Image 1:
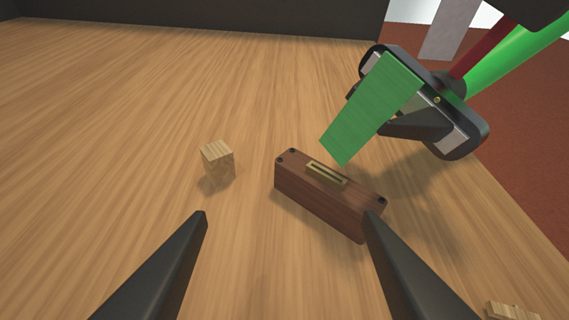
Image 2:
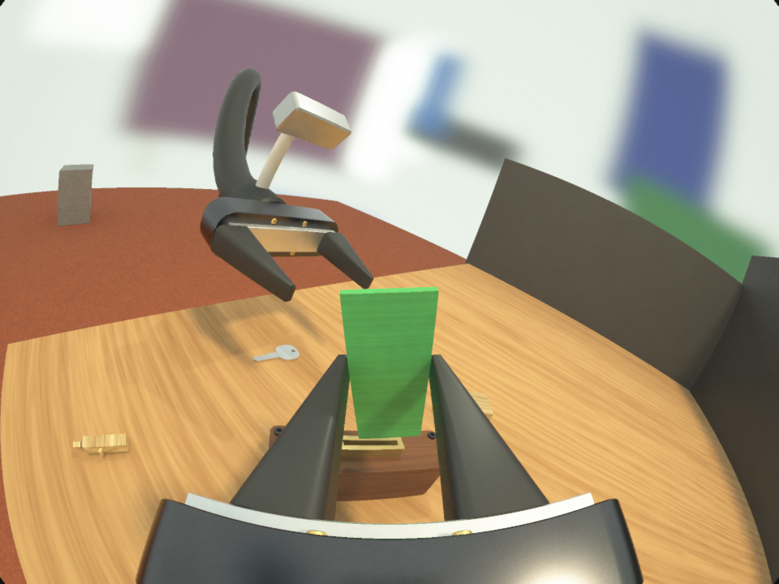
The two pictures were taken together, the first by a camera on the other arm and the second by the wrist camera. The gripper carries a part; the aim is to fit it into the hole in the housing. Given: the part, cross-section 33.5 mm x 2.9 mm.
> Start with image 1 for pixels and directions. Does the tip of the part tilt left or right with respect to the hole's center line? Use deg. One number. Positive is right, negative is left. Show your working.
Tip at (330, 153)
50 mm back along its center line: (363, 114)
If it were straight, that would be at (342, 105)
The difference has a component of 22.7 px right
At about 1.31 px/mm, that's 22.7 / 1.31 = 17.3 mm
Its back end leans asin(17.3 / 50) = 20° that way, so its tip points left
Answer: -20
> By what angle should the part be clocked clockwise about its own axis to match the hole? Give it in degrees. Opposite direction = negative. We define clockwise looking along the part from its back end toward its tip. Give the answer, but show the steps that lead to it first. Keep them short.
Across its tip, its midline runs from (319, 140) to (342, 167)
Matched to the hole, that would run from (317, 141) to (343, 165)
So it's rolled about 10° clockwise
Answer: -10
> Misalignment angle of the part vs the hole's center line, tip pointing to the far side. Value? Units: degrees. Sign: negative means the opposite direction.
3
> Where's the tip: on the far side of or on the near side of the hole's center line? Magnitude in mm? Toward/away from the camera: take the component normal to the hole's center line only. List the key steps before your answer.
Image 1: tip at (330, 153), hole at (326, 172)
Image 2: tip at (389, 435), hole at (371, 442)
Let g be the gap along the axis, d the offset away from image 1's camera, and s the offset to the right in image 1
s ≈ -0.6 mm
In image 1 it looks 18.2 mm out along the axis: 0.73 g + 0.69 d = 18.2
In image 2 it looks 7.7 mm out along the axis: 0.66 g - 0.44 d - 0.61 s = 7.7
Solving: g = 16.8 mm, d = 8.6 mm
Answer: 8.6 mm to the far side
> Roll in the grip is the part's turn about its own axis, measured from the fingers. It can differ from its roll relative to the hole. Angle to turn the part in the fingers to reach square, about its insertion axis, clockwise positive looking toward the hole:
+4°
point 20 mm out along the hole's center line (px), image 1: (330, 156)
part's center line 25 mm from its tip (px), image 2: (389, 410)
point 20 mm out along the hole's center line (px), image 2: (381, 421)
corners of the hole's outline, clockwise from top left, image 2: (343, 439), (396, 440), (398, 444), (344, 444)
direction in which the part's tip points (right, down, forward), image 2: [0.00, 0.85, 0.53]
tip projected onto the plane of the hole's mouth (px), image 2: (380, 452)
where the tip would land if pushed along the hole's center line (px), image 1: (327, 166)
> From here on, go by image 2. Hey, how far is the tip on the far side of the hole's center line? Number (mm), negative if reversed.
-4.3
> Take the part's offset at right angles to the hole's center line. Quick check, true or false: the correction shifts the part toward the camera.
False
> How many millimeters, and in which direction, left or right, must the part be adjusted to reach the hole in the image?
7.4 mm, left
